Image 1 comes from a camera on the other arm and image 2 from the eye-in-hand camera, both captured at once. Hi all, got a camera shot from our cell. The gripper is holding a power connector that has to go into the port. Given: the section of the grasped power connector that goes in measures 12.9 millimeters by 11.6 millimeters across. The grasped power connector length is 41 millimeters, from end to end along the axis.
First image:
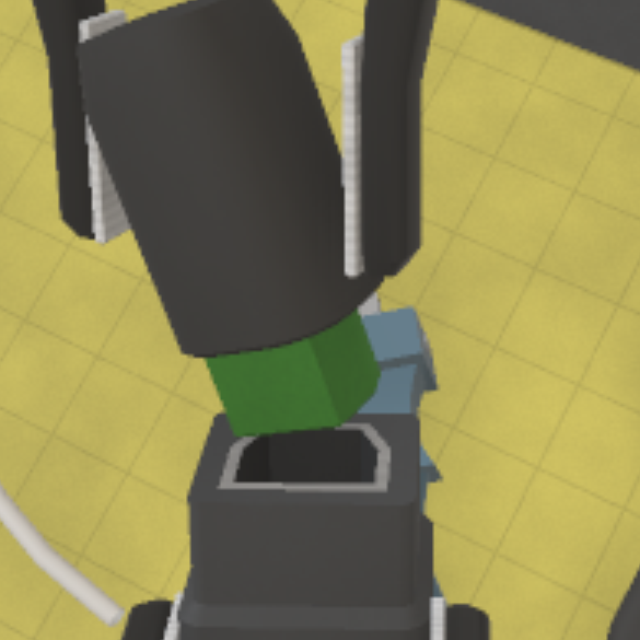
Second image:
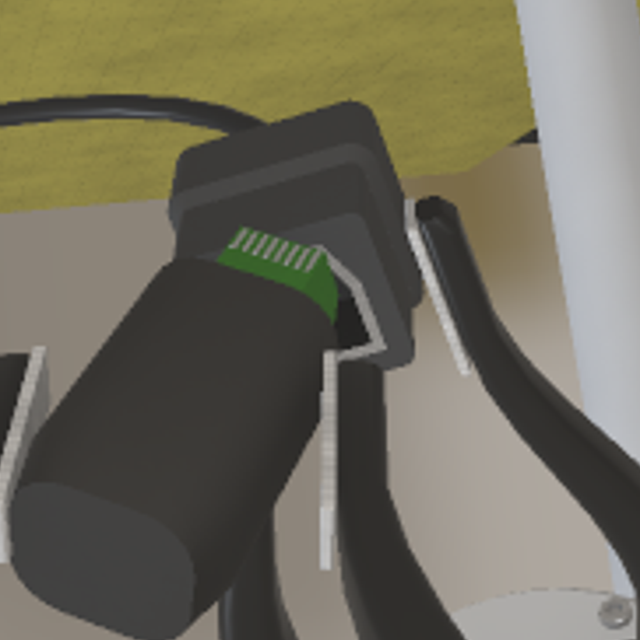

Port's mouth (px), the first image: (309, 455)
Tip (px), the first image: (317, 405)
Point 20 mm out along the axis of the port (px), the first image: (304, 260)
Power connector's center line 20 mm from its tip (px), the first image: (247, 221)
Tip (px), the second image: (278, 283)
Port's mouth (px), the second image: (294, 314)
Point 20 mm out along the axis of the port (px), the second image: (288, 434)
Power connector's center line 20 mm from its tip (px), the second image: (200, 404)
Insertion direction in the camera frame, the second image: [0.03, -0.43, 0.90]
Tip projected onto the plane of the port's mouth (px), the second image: (279, 269)
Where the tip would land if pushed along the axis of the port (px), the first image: (318, 429)
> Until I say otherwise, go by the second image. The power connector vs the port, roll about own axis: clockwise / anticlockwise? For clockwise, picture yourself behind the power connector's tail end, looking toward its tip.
Clockwise
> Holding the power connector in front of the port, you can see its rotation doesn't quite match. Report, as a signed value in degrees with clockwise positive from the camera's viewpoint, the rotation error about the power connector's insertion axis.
+26 degrees
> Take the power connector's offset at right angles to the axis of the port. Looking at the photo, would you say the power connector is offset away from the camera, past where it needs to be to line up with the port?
No
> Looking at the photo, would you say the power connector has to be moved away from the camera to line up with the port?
Yes
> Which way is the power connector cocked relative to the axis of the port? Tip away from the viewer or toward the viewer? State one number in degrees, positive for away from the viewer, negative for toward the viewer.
-4
